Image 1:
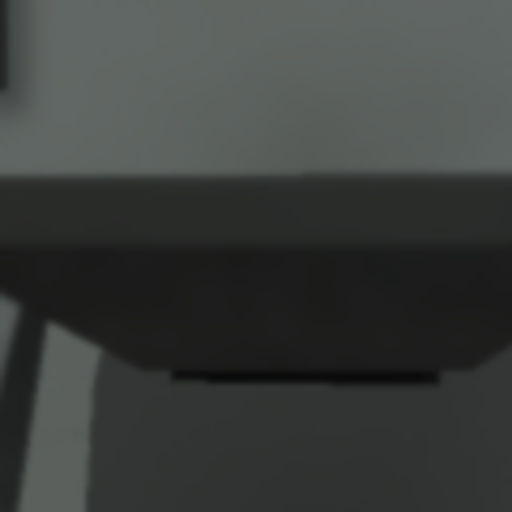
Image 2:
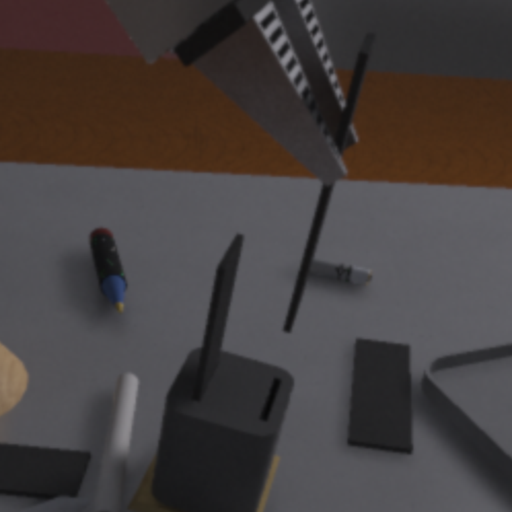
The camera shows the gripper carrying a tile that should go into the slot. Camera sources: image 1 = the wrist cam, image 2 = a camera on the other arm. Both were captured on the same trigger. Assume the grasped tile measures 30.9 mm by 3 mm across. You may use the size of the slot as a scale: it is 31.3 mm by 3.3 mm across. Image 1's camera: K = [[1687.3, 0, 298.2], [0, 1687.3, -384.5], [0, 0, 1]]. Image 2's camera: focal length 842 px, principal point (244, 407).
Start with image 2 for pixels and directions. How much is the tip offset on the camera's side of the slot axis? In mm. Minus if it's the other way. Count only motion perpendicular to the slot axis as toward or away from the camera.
0
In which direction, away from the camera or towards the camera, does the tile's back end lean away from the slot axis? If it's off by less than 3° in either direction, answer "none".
none
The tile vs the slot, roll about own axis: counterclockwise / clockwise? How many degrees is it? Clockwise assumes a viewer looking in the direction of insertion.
Counterclockwise, 0.9°
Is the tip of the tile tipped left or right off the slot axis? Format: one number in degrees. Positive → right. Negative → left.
-1.0
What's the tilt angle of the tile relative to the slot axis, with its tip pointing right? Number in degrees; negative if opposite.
-1.0
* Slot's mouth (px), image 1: (306, 368)
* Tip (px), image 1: (306, 352)
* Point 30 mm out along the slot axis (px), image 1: (307, 358)
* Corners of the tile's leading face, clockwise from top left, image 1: (142, 335), (470, 335), (472, 370), (141, 370)
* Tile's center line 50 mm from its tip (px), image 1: (301, 309)
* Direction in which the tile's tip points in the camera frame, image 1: [0.01, 0.45, 0.89]
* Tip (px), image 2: (293, 313)
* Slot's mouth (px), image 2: (270, 398)
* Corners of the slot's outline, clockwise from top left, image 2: (274, 377), (281, 379), (266, 421), (258, 419)
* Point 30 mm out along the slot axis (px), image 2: (286, 337)
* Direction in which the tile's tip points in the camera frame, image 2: [-0.20, 0.79, 0.59]
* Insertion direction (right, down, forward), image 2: [-0.19, 0.79, 0.59]
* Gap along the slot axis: 41 mm
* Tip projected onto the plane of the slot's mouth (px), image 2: (270, 398)
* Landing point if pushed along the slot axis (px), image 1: (306, 367)
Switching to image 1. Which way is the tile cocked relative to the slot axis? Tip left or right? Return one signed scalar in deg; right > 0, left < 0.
0.5
